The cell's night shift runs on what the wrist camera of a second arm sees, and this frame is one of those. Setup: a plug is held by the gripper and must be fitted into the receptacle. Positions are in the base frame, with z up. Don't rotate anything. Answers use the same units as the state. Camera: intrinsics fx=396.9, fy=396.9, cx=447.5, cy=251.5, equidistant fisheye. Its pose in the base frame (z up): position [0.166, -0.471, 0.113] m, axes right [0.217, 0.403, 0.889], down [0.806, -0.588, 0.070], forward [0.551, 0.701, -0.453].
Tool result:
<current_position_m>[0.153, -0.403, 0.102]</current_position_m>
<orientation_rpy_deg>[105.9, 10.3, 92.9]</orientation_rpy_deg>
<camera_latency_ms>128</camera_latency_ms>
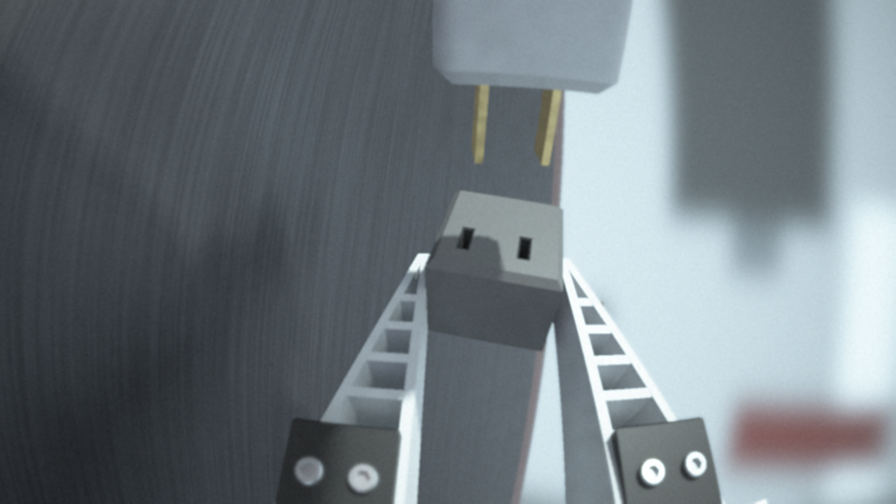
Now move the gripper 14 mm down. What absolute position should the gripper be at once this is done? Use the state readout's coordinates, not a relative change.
[0.153, -0.403, 0.088]
